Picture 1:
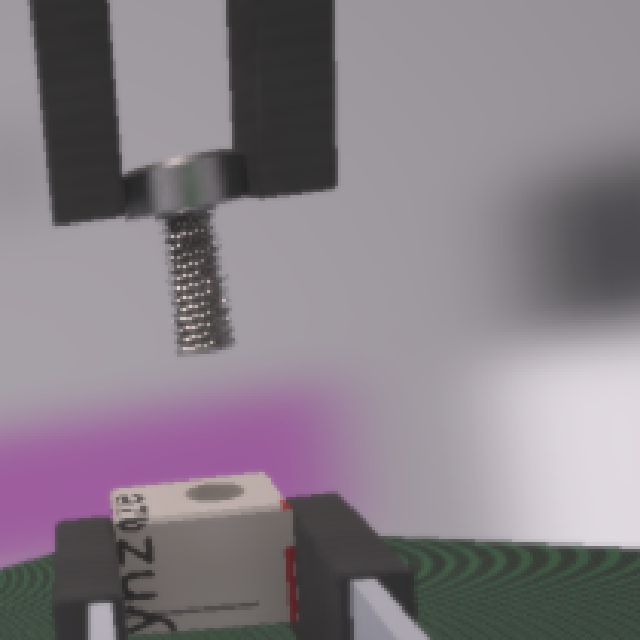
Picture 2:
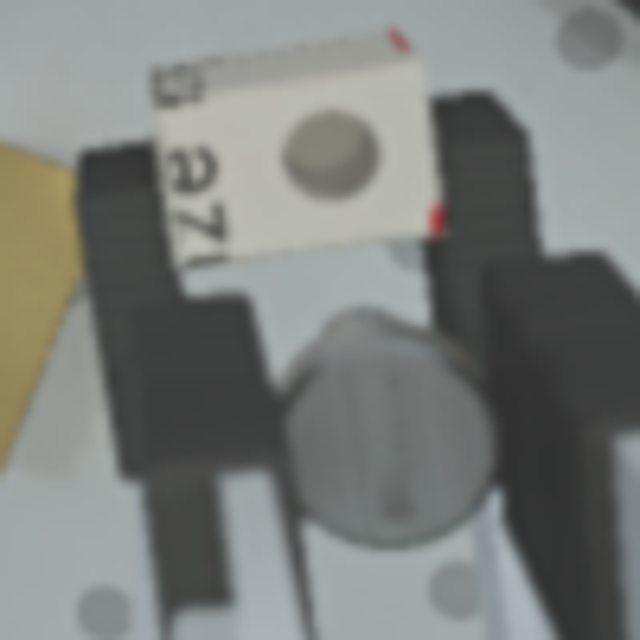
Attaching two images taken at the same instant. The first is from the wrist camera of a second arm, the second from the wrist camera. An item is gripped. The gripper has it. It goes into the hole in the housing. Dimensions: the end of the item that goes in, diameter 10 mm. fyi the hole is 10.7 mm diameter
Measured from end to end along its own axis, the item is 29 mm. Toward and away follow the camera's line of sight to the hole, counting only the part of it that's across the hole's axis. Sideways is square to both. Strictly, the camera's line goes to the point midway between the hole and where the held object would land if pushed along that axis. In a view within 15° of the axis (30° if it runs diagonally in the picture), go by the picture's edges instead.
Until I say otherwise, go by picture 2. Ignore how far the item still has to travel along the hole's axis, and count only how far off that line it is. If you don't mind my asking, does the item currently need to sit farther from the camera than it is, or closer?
closer

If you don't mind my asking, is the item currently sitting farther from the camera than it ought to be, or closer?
farther

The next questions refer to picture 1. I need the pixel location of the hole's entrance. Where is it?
x=214, y=491

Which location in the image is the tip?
x=205, y=350

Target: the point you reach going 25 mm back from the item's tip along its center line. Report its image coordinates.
x=184, y=191

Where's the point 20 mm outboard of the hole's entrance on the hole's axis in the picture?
x=205, y=384

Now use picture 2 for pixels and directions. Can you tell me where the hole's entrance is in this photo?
x=331, y=156

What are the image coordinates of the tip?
x=364, y=351

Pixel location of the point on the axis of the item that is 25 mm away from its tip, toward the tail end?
x=383, y=432

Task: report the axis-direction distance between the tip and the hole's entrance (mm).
28.4 mm

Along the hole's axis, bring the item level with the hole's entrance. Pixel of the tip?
x=335, y=268

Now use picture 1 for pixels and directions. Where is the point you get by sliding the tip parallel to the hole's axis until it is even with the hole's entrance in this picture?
x=219, y=515
